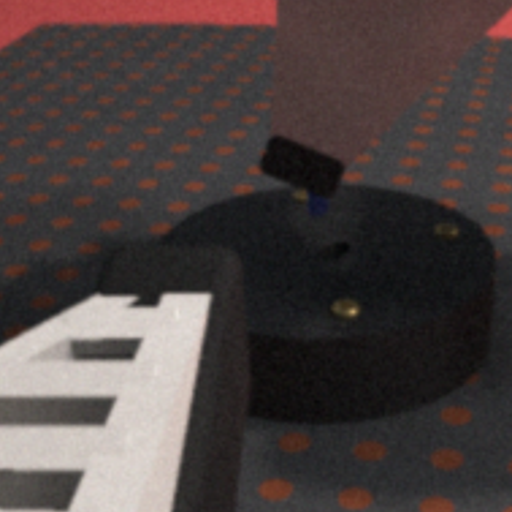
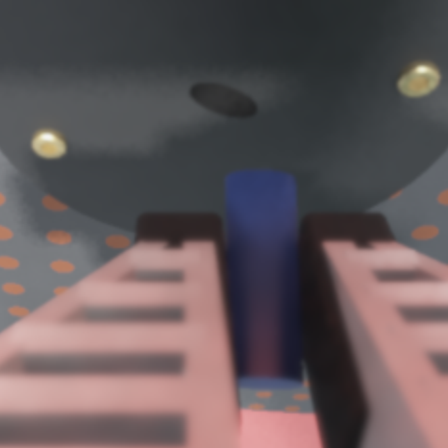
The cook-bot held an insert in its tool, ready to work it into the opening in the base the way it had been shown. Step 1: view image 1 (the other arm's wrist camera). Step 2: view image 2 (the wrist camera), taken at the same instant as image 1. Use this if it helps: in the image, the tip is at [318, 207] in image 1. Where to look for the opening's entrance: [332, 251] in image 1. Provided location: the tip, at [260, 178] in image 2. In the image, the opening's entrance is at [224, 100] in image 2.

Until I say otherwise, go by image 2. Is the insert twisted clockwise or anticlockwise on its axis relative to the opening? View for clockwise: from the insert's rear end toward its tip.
anticlockwise
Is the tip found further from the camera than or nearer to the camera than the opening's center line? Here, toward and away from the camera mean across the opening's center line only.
further
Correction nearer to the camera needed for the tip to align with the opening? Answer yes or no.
yes
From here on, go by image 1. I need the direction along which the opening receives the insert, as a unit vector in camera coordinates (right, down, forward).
[0.00, 0.85, 0.53]
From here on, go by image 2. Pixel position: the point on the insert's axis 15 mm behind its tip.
[262, 291]
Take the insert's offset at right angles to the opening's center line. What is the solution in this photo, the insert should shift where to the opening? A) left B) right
A
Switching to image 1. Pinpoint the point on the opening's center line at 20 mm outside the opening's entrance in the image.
[330, 148]
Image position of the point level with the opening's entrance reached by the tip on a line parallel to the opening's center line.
[319, 262]
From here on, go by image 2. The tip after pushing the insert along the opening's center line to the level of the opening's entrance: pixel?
[258, 111]
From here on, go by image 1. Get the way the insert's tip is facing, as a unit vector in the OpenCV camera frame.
[0.04, 0.85, 0.52]
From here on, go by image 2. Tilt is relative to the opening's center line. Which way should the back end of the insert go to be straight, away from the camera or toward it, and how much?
Toward the camera, 2 degrees.
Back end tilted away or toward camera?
away
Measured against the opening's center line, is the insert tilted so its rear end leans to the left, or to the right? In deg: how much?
left, 1°
